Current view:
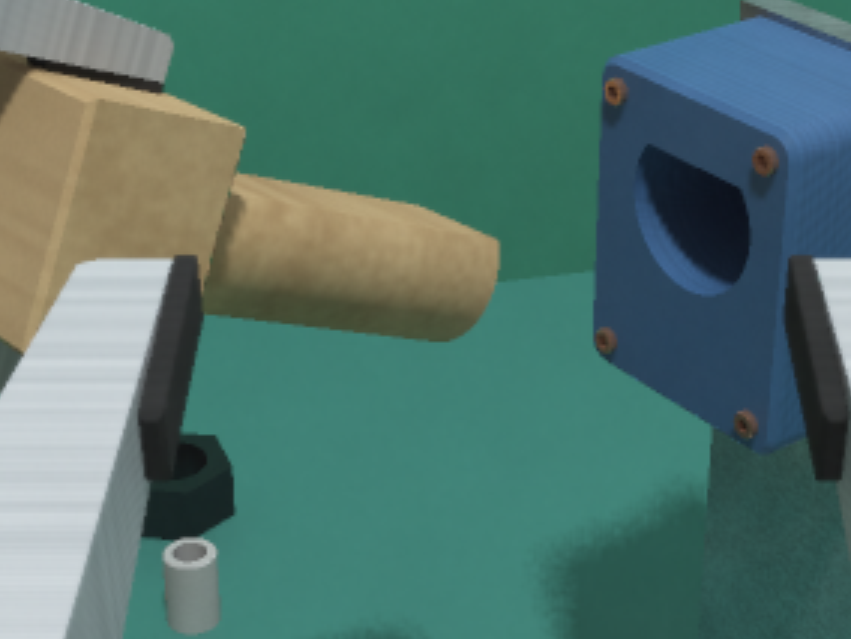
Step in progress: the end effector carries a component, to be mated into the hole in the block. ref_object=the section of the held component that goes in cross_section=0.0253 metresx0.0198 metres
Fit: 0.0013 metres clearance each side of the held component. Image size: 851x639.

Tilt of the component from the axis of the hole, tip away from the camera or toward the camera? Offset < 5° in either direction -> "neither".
away
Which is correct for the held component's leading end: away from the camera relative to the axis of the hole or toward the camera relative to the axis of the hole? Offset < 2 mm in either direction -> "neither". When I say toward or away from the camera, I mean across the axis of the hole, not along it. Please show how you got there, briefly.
Tip at (444,264), hole at (690,213)
Gap along the axis ≈ 35.0 mm
Pushed straight in, it lands at (609,210)
Its miss has a component of 76.0 px away from the camera
Scale that way ≈ 3.67 px/mm
Offset = 76.0 / 3.67 = 20.7 mm
=> away
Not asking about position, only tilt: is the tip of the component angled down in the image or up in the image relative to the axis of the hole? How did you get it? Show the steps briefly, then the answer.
Tip at (444,264)
50 mm back along its center line: (192,225)
If it were straight, that would be at (174,353)
The difference has a component of 114.2 px up in the image
At about 6.8 px/mm, that's 114.2 / 6.8 = 16.8 mm
Its back end leans asin(16.8 / 50) = 20° that way, so its tip points down in the image
=> down
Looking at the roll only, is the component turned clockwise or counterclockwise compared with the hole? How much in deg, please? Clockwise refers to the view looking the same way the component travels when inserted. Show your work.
Across its tip, its midline runs from (428,322) to (461,206)
Matched to the hole, that would run from (425,321) to (464,207)
So it's rolled about 5° counterclockwise
=> counterclockwise, 5°
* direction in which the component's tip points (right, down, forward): [0.72, 0.12, 0.68]
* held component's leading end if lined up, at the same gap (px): (521,270)
